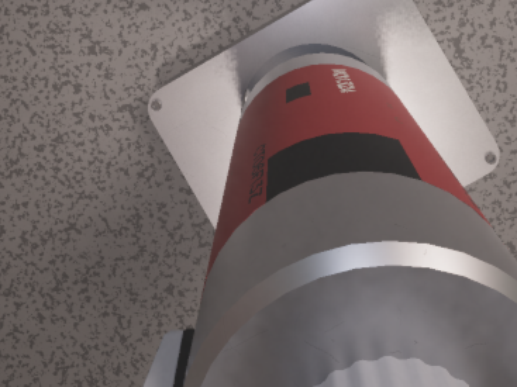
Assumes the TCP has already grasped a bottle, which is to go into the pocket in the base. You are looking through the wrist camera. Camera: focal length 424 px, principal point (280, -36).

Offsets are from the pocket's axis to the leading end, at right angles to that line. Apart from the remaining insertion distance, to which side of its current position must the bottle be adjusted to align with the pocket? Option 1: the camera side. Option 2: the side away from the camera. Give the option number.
2

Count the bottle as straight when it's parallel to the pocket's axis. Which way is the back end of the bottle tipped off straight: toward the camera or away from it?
The back end is tipped away from the camera.

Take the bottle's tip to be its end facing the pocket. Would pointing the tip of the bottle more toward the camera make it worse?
Yes

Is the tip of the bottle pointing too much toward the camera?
Yes

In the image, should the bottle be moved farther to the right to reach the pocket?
No

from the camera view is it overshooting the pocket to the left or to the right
to the right

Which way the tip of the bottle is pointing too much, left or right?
It points too much to the left.
